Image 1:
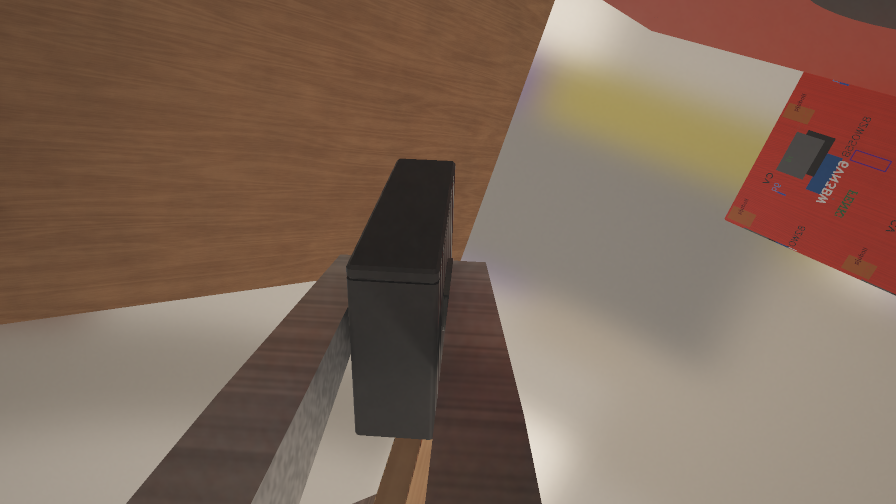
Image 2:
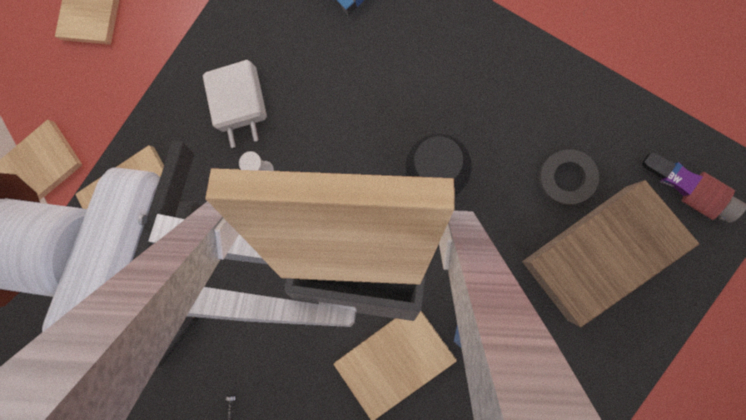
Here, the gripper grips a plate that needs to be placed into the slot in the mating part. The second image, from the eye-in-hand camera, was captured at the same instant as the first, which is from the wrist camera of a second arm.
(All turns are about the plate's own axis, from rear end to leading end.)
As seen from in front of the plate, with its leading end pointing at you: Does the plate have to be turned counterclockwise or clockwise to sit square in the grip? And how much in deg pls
0 degrees
